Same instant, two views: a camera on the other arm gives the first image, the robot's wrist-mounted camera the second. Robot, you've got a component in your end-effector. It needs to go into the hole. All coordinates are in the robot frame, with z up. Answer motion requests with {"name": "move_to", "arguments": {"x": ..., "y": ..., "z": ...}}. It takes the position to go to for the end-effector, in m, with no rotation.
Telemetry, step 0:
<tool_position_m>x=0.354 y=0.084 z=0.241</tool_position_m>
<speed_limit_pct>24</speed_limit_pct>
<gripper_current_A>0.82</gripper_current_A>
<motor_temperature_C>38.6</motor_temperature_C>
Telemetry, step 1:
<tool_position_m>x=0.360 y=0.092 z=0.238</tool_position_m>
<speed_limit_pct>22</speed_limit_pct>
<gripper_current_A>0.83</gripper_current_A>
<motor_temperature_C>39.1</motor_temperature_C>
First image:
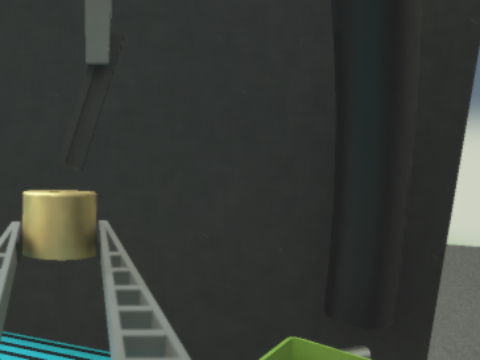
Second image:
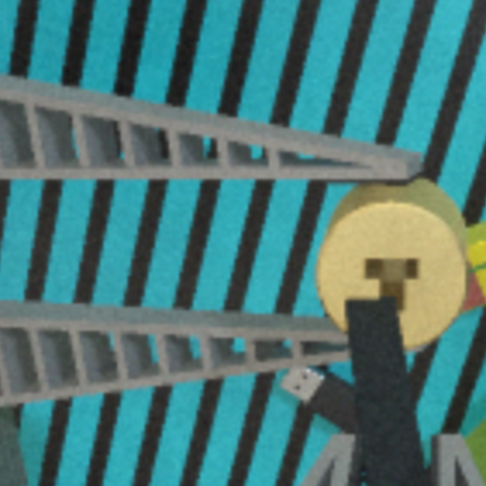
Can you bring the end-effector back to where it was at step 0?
{"name": "move_to", "arguments": {"x": 0.354, "y": 0.084, "z": 0.241}}
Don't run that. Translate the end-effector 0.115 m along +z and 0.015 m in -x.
{"name": "move_to", "arguments": {"x": 0.345, "y": 0.092, "z": 0.353}}
